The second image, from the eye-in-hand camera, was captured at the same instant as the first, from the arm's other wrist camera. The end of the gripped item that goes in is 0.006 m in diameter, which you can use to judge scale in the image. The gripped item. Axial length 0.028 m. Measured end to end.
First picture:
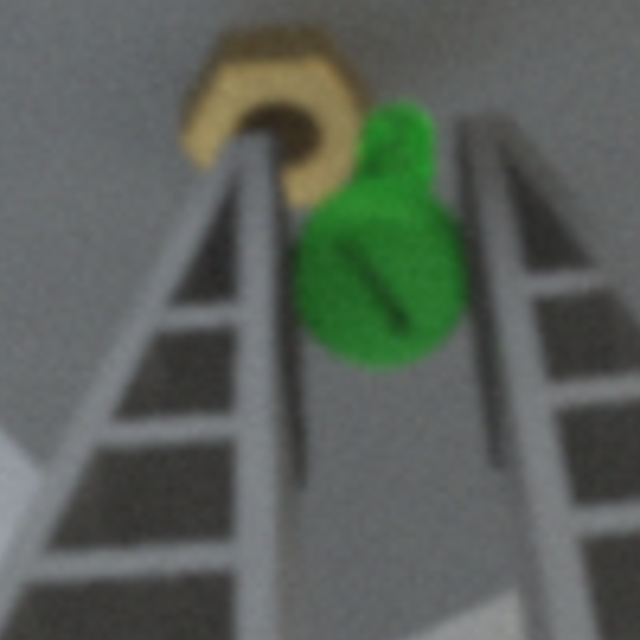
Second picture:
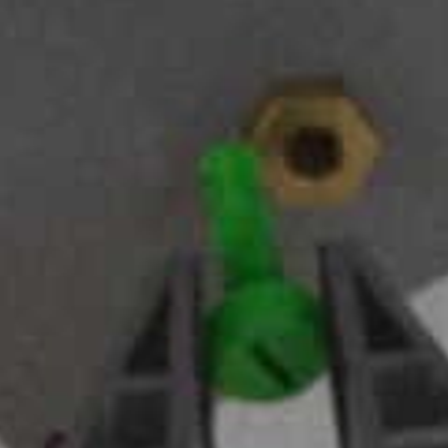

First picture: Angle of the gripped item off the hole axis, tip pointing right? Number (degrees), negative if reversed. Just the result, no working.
5
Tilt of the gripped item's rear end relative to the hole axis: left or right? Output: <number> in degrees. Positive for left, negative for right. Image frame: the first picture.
5
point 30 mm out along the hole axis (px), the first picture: [286, 397]
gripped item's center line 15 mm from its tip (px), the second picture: [250, 262]
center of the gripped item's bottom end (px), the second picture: [229, 163]
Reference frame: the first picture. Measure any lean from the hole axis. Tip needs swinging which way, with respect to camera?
Toward the camera.
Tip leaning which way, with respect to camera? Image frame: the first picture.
Away from the camera.
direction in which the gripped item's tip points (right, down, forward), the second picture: [-0.15, -0.58, 0.80]
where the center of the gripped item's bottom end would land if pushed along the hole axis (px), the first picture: [396, 133]
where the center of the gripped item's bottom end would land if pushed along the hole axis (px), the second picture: [228, 159]
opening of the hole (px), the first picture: [278, 139]
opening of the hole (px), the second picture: [312, 154]
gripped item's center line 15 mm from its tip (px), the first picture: [387, 213]
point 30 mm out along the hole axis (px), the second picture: [339, 307]
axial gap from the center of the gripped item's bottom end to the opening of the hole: 1 mm
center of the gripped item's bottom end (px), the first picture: [397, 139]
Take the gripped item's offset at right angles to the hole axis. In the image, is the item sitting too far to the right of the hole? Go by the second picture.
No
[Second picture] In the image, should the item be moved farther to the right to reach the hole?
Yes
